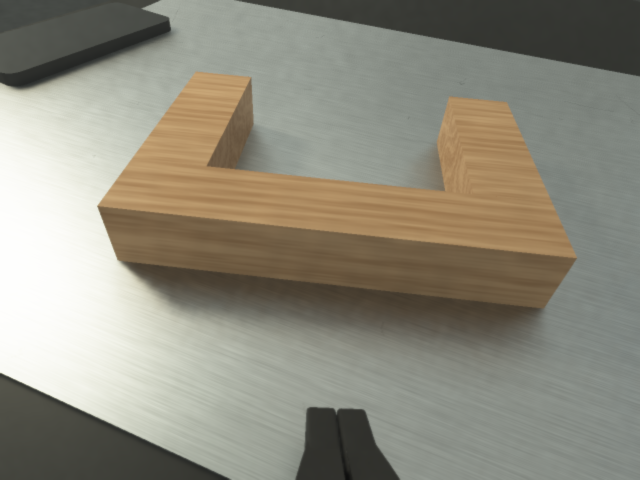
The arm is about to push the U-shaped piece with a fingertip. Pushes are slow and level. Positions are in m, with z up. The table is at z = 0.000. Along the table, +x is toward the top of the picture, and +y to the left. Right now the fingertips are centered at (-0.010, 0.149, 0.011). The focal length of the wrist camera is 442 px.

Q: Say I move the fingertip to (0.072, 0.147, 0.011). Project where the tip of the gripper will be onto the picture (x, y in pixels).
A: (336, 223)

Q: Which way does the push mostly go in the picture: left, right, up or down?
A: up

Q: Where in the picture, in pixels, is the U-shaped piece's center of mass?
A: (338, 187)

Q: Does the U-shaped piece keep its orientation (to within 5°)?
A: Yes.

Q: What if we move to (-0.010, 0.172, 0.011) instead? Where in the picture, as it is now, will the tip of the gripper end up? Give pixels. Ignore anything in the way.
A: (248, 424)
